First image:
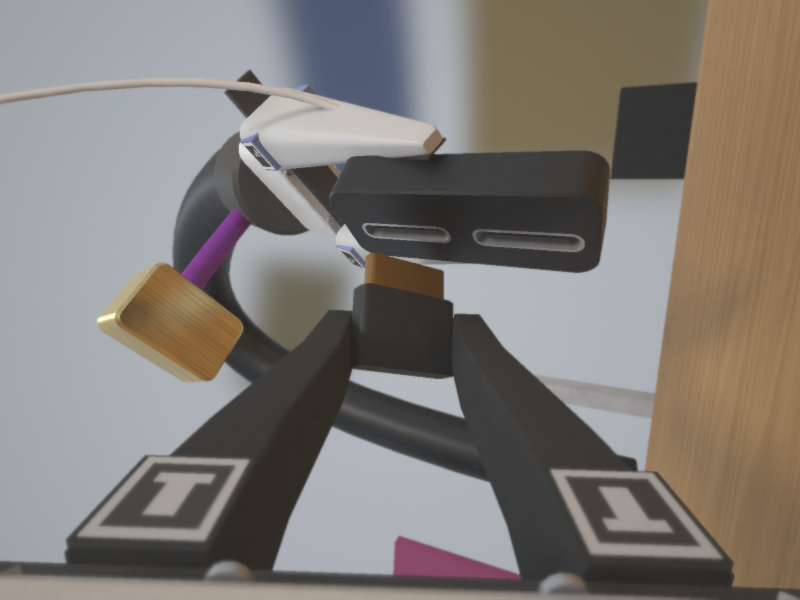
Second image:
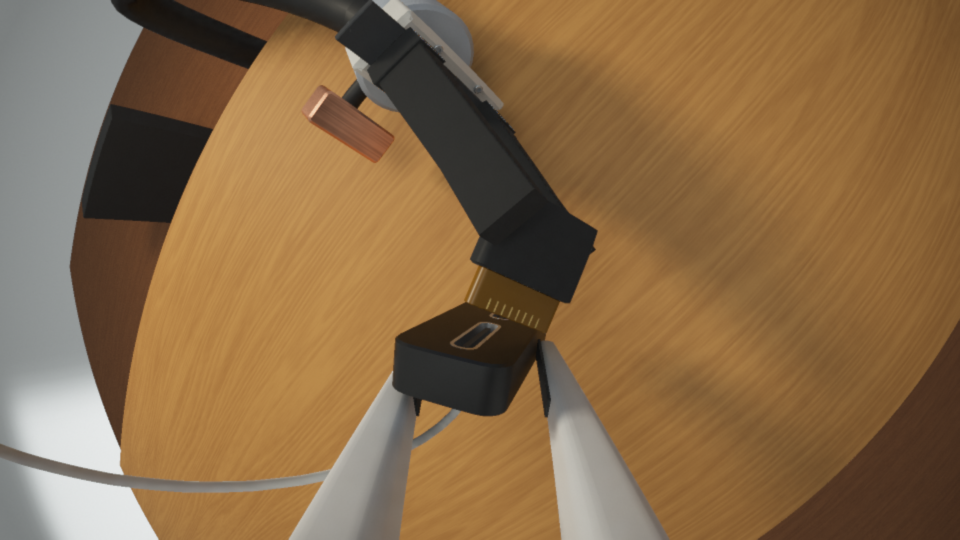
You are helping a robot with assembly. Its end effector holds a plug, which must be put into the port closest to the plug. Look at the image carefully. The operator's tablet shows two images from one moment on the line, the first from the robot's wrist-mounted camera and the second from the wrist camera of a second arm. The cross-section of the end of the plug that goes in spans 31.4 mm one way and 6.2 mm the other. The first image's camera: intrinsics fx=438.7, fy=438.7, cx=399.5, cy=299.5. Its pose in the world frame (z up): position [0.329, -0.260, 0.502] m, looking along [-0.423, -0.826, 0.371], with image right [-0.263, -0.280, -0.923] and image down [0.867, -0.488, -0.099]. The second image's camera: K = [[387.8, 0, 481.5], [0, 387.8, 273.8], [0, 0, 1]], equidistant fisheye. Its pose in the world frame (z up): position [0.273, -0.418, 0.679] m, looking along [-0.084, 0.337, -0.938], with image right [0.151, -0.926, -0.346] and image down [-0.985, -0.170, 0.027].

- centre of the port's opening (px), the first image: (404, 232)
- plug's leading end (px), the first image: (406, 264)
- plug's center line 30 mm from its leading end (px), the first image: (403, 345)
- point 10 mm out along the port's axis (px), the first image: (395, 256)
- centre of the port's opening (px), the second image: (478, 334)
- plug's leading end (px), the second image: (506, 318)
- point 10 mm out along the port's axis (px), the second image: (481, 305)
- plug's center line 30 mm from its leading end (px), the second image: (542, 232)
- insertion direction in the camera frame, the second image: [-0.13, 0.98, 0.14]
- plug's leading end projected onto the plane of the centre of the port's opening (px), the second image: (503, 339)
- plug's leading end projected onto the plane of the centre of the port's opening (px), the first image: (412, 247)
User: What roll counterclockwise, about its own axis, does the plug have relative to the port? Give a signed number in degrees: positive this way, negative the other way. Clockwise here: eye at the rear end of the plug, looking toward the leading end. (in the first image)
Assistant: -52
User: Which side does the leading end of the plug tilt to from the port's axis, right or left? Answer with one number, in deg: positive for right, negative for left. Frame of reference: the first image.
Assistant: -18
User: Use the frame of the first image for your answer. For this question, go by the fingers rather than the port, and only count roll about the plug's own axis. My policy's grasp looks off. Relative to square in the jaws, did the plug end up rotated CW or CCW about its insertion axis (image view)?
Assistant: CW
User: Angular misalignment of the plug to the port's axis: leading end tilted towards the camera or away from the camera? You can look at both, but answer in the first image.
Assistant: towards
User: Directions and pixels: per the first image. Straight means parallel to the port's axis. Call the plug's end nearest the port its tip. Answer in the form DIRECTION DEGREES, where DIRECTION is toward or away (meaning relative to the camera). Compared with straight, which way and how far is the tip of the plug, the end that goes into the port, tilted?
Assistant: toward 4
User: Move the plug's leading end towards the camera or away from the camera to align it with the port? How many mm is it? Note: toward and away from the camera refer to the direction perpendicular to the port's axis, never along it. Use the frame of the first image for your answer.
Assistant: towards, 8 mm
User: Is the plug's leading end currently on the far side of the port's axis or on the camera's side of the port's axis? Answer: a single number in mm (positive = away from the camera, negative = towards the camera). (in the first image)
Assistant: 8
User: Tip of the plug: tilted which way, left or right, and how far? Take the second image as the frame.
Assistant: 15° to the left
